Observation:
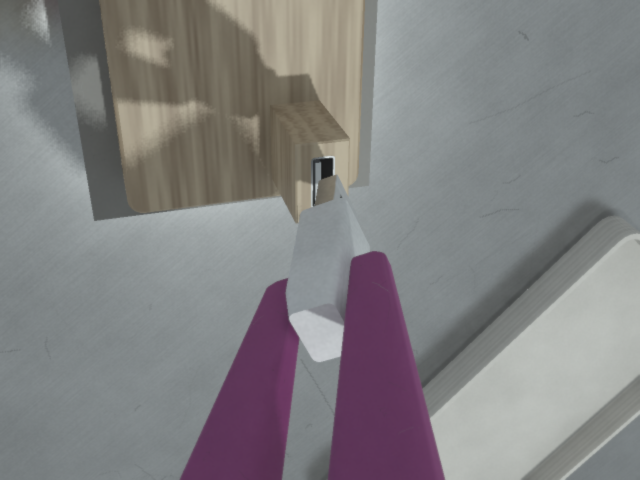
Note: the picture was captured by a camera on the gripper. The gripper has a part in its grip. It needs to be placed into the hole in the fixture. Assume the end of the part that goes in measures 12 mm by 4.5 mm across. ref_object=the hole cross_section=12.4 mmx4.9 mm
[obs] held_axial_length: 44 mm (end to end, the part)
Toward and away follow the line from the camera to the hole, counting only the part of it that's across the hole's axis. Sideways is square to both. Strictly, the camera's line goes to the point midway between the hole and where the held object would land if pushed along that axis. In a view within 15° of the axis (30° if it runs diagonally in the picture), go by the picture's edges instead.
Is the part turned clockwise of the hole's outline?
No.
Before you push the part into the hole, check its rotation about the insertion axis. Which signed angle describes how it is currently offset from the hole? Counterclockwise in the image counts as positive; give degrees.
+25.0°
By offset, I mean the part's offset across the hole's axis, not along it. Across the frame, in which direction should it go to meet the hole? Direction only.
left
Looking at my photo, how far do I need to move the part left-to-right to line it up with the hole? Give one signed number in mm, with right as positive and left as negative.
-1 mm
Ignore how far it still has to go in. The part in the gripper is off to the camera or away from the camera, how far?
To the camera, 2 mm.
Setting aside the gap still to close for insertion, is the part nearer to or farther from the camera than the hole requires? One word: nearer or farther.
nearer
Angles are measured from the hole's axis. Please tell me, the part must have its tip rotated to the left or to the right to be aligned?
To the left.
